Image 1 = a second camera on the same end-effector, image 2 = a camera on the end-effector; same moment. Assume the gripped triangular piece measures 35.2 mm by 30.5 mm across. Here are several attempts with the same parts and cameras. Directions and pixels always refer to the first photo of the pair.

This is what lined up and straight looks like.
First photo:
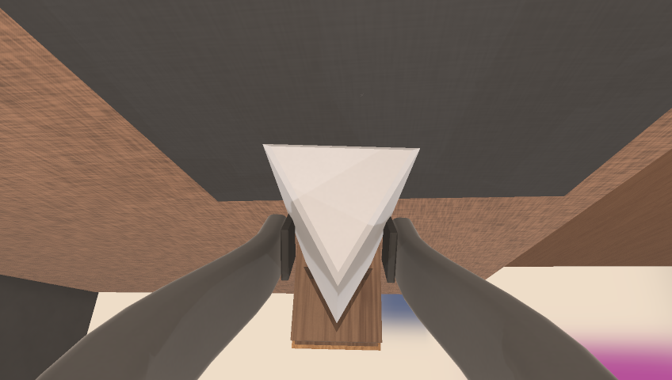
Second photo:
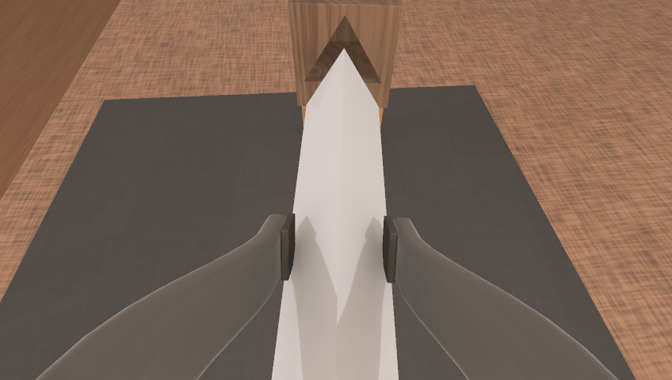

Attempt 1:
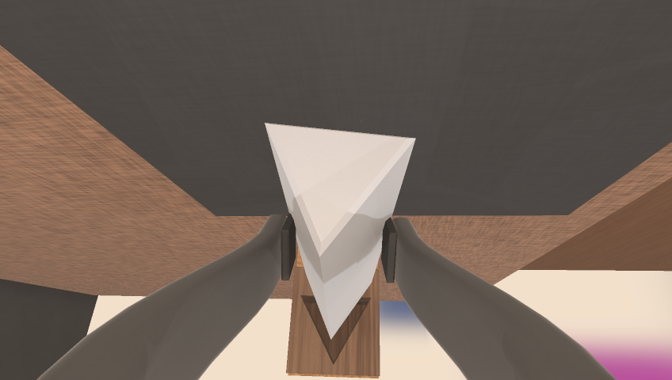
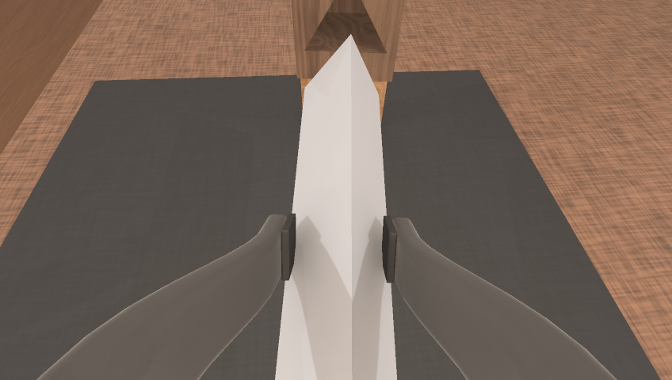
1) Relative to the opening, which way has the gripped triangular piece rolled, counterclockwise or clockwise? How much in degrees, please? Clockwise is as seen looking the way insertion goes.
5 degrees clockwise
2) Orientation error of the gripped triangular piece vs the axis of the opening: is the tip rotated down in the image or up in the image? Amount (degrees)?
6 degrees down
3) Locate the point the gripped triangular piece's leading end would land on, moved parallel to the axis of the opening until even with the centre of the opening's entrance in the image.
(336, 303)
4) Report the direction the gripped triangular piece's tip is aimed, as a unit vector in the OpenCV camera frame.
[-0.01, 0.50, 0.87]
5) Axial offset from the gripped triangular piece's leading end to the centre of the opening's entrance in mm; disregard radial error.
23.4 mm

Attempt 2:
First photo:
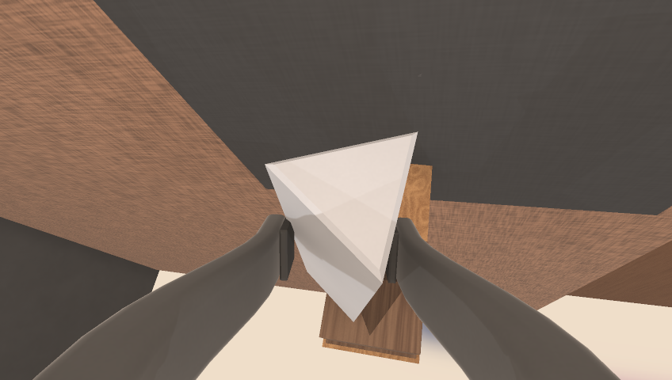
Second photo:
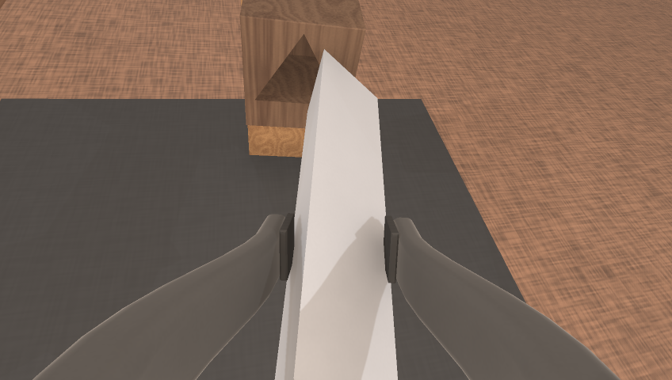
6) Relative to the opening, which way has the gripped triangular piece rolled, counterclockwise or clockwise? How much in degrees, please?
23 degrees counterclockwise
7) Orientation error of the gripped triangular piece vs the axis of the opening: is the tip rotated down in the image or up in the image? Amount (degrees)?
1 degree up
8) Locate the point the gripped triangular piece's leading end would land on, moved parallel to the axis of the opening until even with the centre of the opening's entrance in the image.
(343, 283)
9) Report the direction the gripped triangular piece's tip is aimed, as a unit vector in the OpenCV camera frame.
[-0.02, 0.41, 0.91]
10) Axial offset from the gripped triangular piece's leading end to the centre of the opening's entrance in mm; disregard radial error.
1.3 mm

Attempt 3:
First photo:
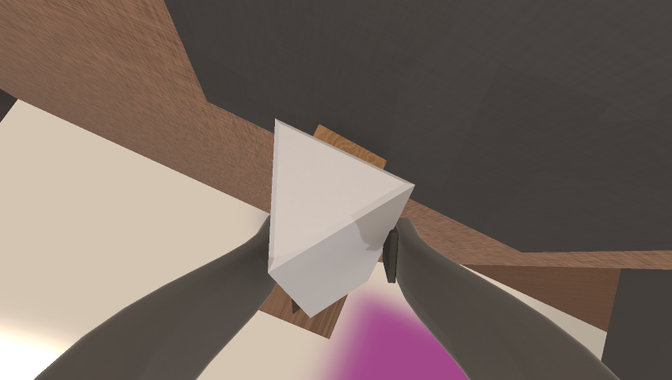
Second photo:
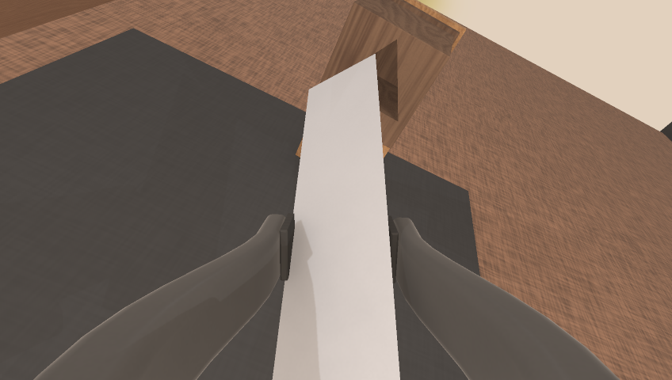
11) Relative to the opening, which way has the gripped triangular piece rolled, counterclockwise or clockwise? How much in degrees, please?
6 degrees clockwise
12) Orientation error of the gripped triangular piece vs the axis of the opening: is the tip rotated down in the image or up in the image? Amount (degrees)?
15 degrees down
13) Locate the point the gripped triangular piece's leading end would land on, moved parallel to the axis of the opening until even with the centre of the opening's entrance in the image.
(322, 279)
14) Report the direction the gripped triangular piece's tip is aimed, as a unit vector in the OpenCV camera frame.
[-0.02, 0.41, 0.91]
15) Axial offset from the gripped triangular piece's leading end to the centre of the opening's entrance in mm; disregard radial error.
17.0 mm

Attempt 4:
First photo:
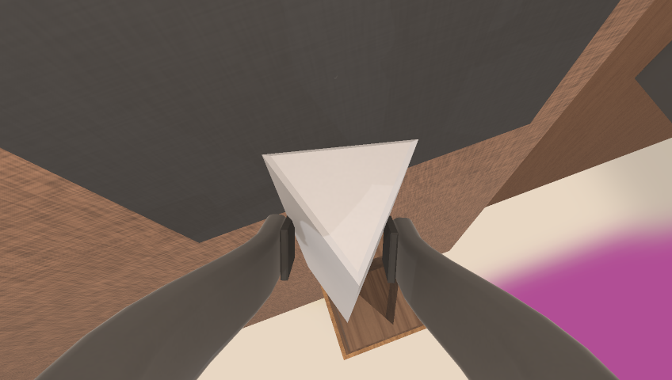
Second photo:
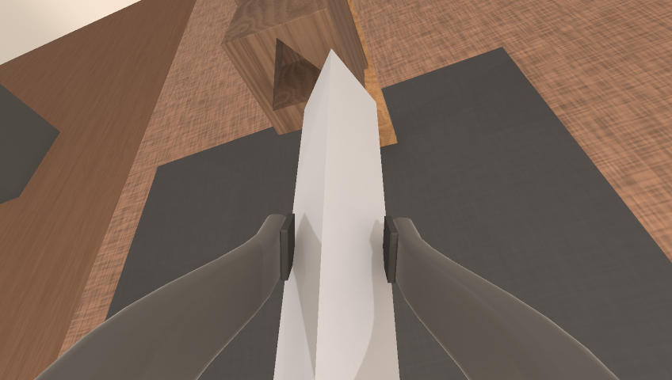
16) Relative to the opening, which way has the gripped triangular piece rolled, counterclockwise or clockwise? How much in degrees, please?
12 degrees clockwise
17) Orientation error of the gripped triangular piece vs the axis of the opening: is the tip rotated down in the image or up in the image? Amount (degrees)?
0 degrees
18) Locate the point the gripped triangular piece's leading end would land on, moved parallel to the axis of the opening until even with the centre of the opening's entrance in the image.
(342, 284)
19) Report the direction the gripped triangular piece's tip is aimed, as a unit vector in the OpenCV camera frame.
[-0.01, 0.40, 0.91]
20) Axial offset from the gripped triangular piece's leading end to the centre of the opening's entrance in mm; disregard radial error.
6.4 mm

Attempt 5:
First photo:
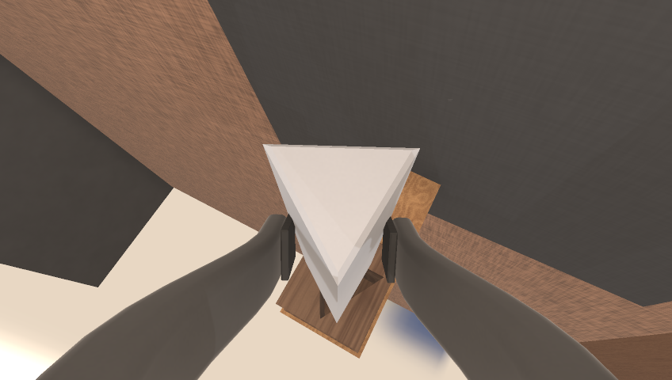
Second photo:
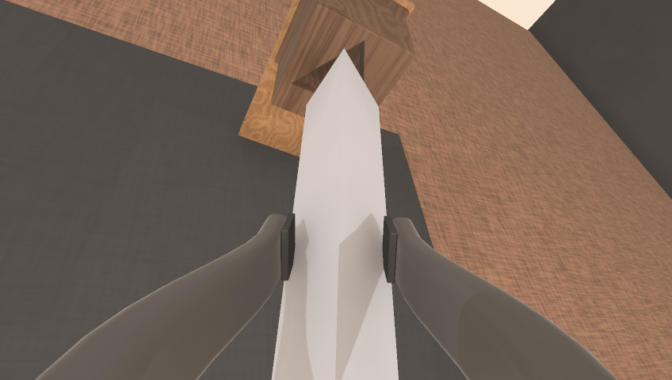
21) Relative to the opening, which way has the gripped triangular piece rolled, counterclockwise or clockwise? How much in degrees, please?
27 degrees counterclockwise
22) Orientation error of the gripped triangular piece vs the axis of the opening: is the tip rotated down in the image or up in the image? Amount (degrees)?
2 degrees down
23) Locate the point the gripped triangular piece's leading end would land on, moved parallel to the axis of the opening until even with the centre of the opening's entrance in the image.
(338, 284)
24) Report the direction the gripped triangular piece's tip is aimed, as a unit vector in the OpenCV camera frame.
[-0.02, 0.41, 0.91]
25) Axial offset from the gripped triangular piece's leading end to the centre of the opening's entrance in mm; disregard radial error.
9.4 mm
